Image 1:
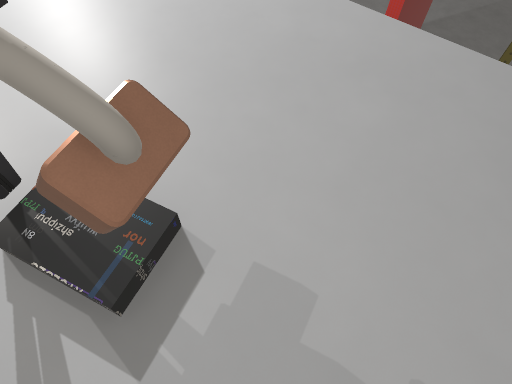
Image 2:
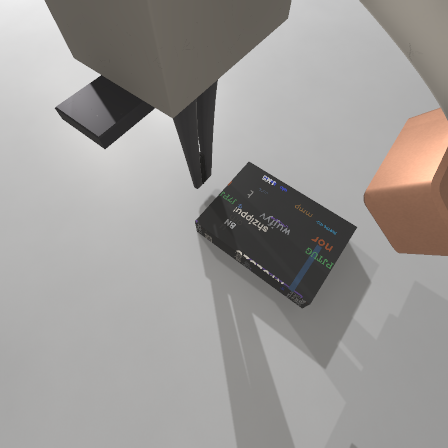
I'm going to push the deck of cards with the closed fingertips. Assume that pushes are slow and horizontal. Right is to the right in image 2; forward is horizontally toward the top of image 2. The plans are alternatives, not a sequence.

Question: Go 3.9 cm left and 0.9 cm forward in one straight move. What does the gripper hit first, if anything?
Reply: Nothing

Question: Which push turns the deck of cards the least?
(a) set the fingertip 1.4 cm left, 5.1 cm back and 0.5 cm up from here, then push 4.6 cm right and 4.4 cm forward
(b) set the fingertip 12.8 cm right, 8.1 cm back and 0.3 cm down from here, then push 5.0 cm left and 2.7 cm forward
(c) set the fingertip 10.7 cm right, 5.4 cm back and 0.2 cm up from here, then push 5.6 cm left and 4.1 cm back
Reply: (b)

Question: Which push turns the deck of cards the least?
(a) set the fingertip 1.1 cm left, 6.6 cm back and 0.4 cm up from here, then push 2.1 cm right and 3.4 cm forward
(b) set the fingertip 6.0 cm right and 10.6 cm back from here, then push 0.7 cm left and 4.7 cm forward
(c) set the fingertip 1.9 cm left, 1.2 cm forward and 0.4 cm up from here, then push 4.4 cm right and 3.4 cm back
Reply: (c)

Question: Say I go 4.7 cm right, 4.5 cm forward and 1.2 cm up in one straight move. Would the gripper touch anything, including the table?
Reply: No.

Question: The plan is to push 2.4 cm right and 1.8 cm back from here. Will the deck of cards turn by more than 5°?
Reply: No

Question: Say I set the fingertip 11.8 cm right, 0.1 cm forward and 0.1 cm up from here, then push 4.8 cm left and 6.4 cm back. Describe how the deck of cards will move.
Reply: It slides, and turns clockwise by about 40° (seen from above).

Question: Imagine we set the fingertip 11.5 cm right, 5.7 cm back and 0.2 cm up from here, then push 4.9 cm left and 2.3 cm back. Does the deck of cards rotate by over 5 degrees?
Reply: Yes.

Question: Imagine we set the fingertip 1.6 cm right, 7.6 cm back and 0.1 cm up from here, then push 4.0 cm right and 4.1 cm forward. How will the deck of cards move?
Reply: It slides along with almost no turn.

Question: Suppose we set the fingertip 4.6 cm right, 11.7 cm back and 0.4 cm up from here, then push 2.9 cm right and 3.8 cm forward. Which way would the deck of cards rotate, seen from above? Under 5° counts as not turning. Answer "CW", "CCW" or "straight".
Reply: CCW

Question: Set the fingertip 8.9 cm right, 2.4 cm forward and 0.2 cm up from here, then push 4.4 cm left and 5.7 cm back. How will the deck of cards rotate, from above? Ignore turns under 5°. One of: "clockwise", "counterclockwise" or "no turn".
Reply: counterclockwise

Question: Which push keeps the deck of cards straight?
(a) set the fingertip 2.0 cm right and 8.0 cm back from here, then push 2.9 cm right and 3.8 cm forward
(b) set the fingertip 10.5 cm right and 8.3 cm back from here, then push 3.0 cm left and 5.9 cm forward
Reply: (a)

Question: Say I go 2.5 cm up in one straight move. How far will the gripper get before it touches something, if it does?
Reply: All the way

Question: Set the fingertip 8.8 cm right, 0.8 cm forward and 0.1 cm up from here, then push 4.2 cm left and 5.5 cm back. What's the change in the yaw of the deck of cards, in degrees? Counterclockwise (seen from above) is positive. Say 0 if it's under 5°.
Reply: 0
